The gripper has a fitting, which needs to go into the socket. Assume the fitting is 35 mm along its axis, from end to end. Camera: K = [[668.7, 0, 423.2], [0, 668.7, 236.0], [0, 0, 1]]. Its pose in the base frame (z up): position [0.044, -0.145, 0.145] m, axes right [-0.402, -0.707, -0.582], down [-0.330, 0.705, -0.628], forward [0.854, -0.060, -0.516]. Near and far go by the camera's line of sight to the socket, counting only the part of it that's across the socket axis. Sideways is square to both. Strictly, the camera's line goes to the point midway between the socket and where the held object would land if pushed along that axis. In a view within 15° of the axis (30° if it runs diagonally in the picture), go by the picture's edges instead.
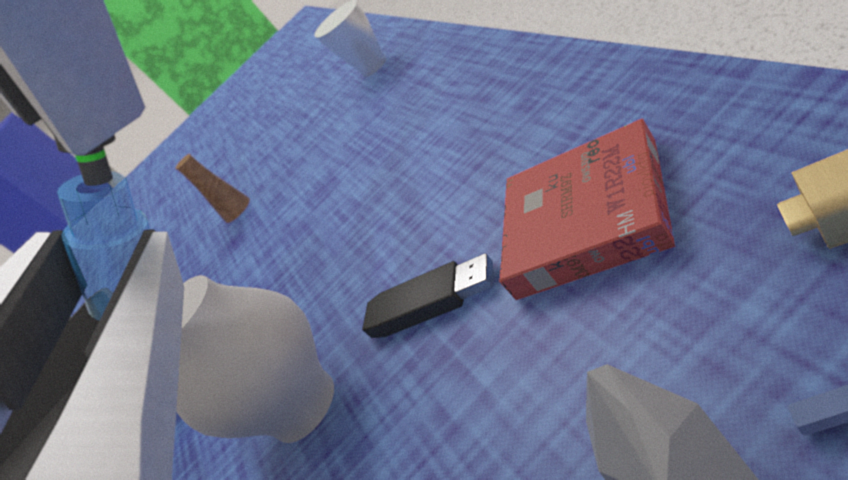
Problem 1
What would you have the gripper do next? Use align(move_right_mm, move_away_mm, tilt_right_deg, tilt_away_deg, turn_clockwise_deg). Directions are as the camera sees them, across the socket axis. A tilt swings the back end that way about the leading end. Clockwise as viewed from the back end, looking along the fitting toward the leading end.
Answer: align(-1.1, -0.4, 1, -7, 0)
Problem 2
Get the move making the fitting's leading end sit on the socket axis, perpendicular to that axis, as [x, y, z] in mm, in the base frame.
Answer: [-0.5, 0.9, 0.5]
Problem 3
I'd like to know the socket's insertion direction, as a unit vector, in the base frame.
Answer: [0.19, 0.56, -0.81]
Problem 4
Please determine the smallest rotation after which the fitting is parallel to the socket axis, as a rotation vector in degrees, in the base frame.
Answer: [1, -6, -4]
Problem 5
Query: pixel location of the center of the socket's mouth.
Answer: [92, 185]
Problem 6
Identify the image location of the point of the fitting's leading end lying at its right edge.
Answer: [113, 177]
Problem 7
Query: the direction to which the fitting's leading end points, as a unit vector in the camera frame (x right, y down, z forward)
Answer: [0.07, 0.89, 0.46]
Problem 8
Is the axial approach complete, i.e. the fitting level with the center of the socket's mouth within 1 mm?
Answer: Yes
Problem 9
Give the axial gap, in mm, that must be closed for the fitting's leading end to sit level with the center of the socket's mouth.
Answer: 0.4 mm
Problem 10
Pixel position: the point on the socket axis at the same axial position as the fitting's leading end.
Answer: [92, 183]
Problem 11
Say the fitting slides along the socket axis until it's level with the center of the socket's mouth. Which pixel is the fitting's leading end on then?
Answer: [99, 183]
